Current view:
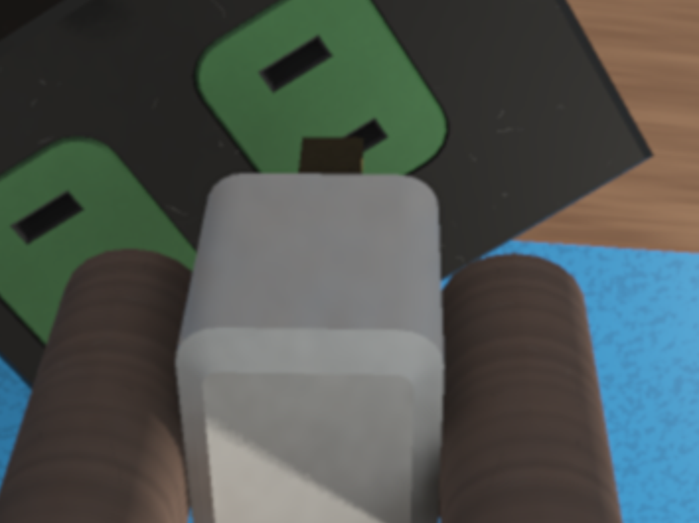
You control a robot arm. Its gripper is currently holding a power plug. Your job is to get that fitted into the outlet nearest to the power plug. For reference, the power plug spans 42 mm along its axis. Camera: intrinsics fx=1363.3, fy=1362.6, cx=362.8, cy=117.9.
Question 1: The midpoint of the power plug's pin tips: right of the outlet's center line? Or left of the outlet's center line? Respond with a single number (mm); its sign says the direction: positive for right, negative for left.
-1.8
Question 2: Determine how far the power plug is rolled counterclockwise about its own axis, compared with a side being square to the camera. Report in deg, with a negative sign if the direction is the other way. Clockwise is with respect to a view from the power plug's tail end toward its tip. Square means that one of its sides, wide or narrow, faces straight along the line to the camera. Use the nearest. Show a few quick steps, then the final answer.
Across its tip, its midline runs from (304, 191) to (364, 191)
Square to the camera, that would run from (304, 189) to (364, 193)
So it's rolled about 4° counterclockwise
Answer: 4
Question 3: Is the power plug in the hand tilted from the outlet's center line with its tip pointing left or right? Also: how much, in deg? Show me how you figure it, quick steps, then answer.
Tip at (334, 191)
30 mm back along its center line: (319, 394)
If it were straight, that would be at (386, 365)
The difference has a component of 72.9 px left
At about 11.59 px/mm, that's 72.9 / 11.59 = 6.3 mm
Its tail end leans asin(6.3 / 30) = 12° that way, so its tip points right
Answer: 12° right
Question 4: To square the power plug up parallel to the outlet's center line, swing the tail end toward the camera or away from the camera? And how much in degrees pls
3° toward
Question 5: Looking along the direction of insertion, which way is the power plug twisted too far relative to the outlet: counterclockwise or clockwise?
clockwise
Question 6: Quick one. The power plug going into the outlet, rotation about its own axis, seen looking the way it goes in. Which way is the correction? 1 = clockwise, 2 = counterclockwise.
2
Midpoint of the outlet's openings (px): (324, 105)
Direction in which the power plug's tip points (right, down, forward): [0.02, -0.54, 0.84]
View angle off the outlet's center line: 28°
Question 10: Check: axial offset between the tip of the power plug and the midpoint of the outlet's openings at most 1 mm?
No
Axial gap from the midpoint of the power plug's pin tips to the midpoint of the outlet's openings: 15.4 mm
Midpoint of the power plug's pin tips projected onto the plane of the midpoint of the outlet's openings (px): (314, 125)
